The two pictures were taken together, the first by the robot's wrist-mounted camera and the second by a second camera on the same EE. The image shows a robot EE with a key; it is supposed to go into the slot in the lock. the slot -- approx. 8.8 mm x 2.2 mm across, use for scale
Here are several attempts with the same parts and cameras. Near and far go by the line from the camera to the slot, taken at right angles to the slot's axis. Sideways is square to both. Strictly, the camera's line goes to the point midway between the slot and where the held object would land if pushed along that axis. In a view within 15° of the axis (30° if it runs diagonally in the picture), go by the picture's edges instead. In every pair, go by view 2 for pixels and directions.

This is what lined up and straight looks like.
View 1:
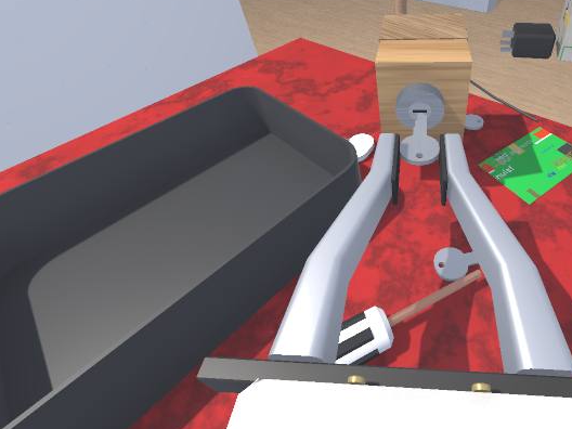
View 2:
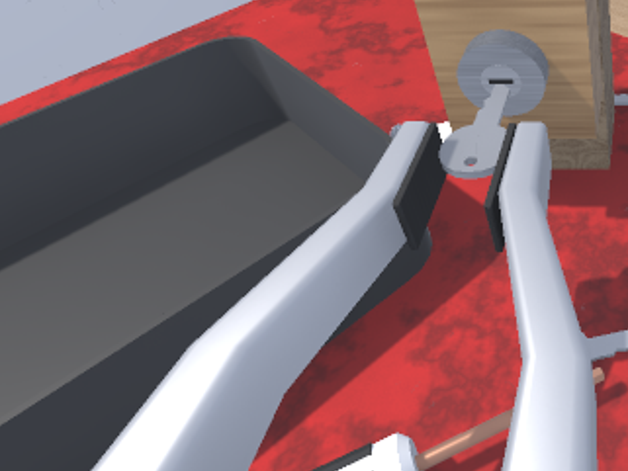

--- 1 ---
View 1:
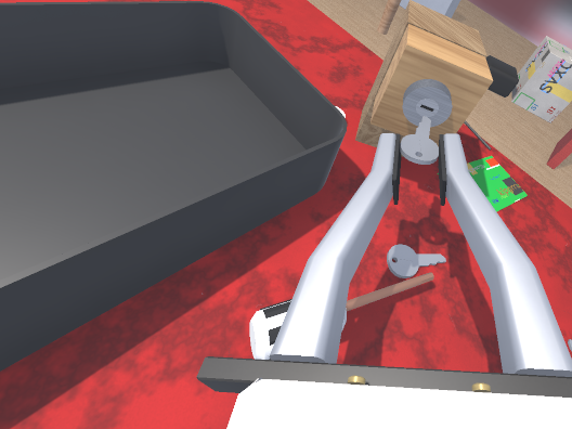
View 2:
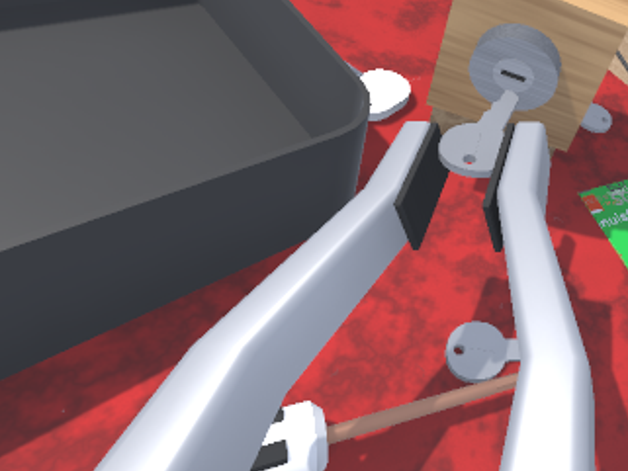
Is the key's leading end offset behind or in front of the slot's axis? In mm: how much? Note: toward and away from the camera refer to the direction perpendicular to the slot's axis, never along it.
Behind, 5.3 mm
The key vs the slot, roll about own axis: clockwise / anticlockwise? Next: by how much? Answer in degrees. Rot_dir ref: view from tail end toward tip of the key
Anticlockwise, 11 degrees
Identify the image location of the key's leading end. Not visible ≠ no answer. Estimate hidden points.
(509, 92)
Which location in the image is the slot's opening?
(513, 75)

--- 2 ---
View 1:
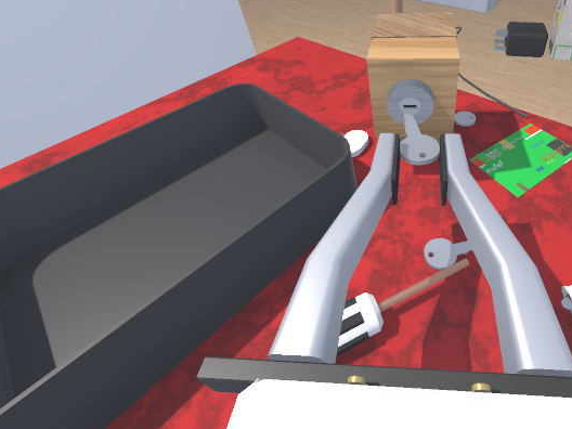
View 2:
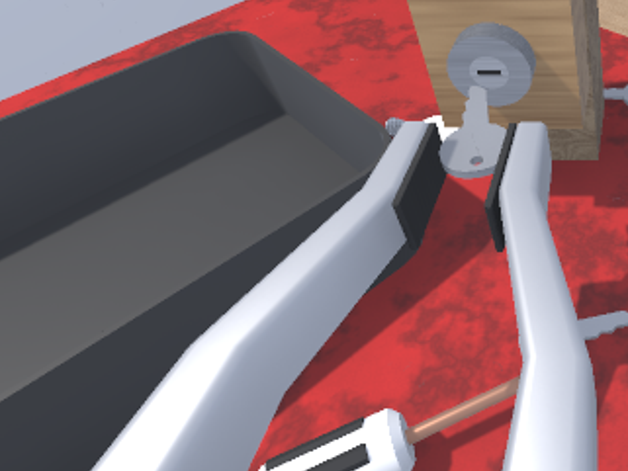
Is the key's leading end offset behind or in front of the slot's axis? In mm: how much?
In front, 0.2 mm
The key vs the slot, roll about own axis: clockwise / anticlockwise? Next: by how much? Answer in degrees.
0 degrees
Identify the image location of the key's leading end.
(473, 88)
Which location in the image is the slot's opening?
(489, 72)

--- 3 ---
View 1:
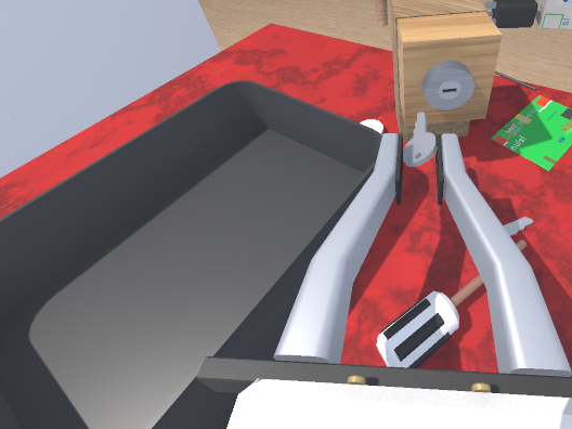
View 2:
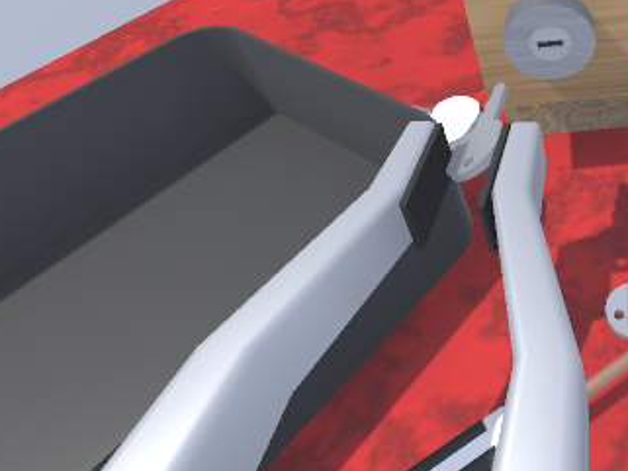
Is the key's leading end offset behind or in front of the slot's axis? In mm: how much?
Behind, 15.2 mm
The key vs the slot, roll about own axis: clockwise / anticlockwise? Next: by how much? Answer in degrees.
Anticlockwise, 32 degrees
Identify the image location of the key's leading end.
(499, 86)
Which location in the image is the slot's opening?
(550, 43)
